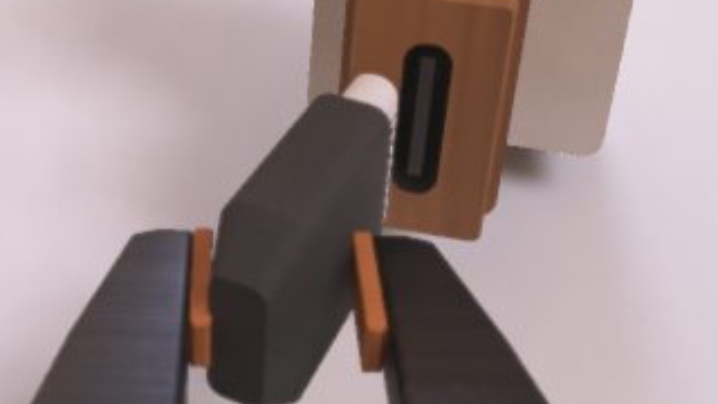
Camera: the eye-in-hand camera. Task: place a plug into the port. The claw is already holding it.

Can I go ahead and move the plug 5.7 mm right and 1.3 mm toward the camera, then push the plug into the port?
Not yet. Tilt the plug's rear end 14° right, pivoting on its leading end. Then make that move, and slide it straight in.

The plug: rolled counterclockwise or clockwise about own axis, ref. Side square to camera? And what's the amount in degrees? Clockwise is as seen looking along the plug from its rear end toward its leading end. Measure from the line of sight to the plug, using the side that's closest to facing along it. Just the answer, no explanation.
counterclockwise, 24°

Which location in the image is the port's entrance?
[420, 121]

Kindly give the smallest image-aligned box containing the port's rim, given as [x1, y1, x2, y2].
[390, 44, 452, 193]

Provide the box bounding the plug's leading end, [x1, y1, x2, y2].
[342, 73, 397, 226]

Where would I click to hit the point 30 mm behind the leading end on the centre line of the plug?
[269, 296]

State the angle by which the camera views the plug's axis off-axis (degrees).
38°

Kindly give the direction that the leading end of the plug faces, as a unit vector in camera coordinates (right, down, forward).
[0.47, -0.39, 0.79]

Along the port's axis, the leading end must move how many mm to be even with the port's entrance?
7.6 mm

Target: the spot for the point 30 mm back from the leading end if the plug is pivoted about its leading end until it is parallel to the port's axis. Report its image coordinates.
[335, 312]

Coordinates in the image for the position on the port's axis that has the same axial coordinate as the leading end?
[416, 153]
